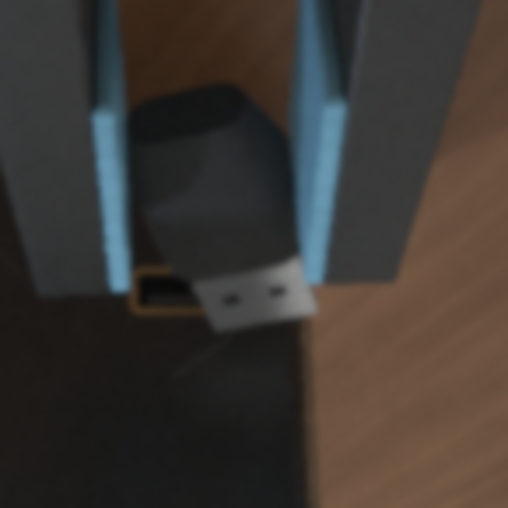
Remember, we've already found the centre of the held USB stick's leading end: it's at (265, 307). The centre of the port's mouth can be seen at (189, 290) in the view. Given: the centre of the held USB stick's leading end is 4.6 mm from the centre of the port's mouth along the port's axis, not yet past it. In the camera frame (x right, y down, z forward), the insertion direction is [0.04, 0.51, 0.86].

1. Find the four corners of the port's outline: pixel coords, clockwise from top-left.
(137, 273), (241, 273), (242, 308), (136, 308)

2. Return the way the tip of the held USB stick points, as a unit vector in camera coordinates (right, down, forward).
[0.30, 0.50, 0.81]

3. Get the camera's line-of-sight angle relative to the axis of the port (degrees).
35

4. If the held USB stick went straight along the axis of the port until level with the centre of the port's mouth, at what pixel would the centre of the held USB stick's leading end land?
(263, 329)

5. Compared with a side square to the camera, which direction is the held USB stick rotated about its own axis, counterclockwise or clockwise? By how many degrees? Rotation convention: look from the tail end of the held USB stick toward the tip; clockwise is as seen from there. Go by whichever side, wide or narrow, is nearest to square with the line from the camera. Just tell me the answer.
15° clockwise

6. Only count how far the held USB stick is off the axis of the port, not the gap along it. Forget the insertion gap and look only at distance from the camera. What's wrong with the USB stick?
Too close to the camera.

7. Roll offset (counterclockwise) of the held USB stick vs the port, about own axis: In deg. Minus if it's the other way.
2

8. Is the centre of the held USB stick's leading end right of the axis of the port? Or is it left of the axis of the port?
Right

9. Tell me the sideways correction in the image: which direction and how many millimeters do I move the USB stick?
Left, 8.9 mm

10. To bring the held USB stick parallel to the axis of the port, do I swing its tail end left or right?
Right

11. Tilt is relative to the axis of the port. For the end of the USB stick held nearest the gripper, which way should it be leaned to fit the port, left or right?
right
